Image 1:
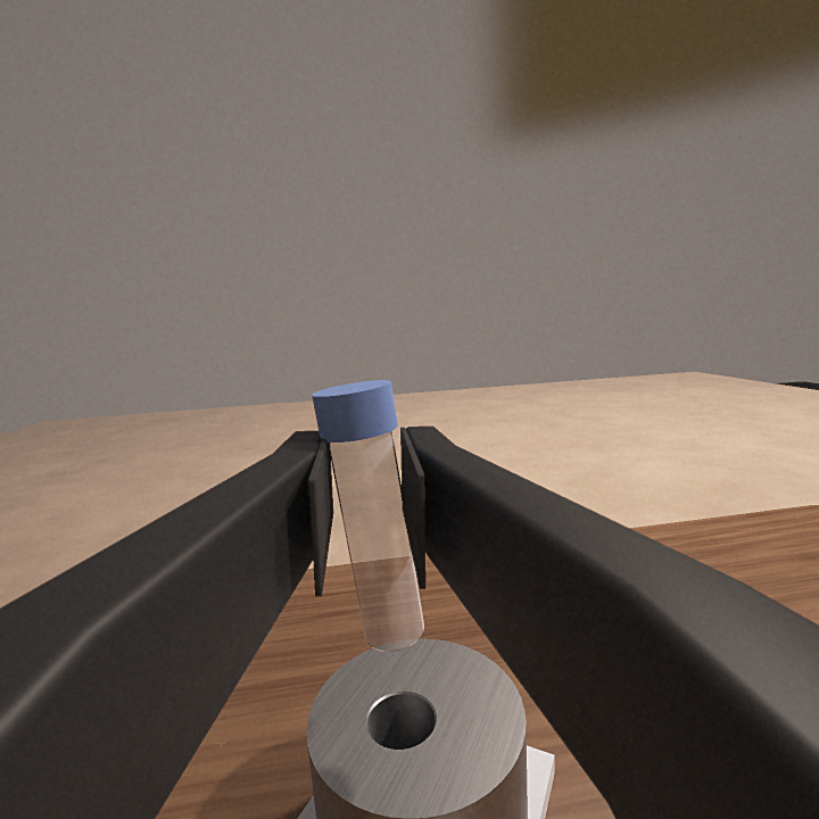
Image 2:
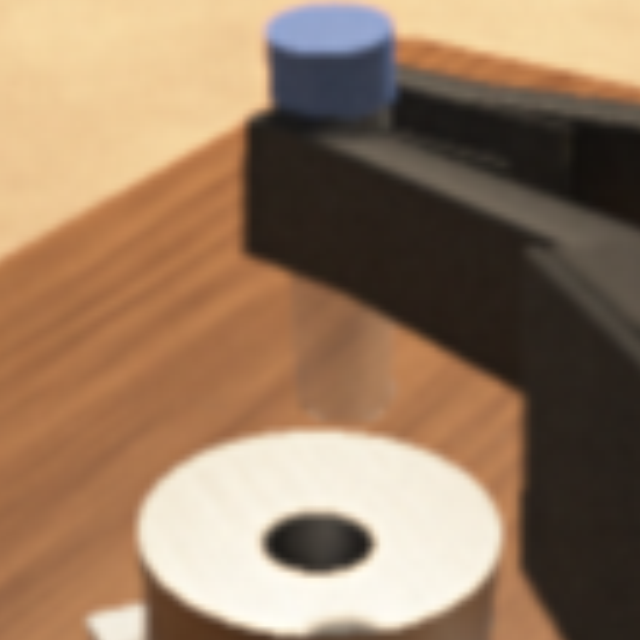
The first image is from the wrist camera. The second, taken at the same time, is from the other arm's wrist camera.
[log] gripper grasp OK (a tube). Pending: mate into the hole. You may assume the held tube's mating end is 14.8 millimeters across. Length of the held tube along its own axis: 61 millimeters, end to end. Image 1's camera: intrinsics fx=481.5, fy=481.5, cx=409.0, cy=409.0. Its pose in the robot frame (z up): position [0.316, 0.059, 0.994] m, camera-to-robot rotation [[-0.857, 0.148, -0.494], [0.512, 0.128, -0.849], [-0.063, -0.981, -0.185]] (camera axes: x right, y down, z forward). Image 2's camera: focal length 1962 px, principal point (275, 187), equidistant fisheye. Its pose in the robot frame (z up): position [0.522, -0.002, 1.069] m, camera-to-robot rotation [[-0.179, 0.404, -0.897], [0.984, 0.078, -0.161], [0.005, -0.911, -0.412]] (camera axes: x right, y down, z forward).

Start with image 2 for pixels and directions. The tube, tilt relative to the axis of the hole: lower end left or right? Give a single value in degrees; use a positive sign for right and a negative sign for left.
3
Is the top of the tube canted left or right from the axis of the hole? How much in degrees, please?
left, 3 degrees
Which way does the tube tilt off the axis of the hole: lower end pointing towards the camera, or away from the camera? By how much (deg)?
away, 4 degrees
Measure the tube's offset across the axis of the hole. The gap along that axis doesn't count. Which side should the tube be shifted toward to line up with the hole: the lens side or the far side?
the far side
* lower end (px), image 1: (395, 633)
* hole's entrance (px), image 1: (401, 718)
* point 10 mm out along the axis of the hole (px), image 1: (398, 685)
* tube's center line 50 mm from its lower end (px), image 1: (360, 437)
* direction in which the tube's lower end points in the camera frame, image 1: [0.15, 0.97, 0.18]
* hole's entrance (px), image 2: (317, 542)
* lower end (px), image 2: (345, 398)
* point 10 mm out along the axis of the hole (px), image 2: (318, 490)
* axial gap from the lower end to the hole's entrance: 28 mm
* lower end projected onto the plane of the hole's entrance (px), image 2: (341, 551)
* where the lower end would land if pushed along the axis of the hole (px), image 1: (402, 732)
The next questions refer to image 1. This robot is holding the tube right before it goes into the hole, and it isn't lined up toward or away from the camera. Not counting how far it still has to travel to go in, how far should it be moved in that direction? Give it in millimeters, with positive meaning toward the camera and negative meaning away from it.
-5 mm
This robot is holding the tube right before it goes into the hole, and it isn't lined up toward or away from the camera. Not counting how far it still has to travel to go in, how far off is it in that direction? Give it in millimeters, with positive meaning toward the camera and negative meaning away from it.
+5 mm
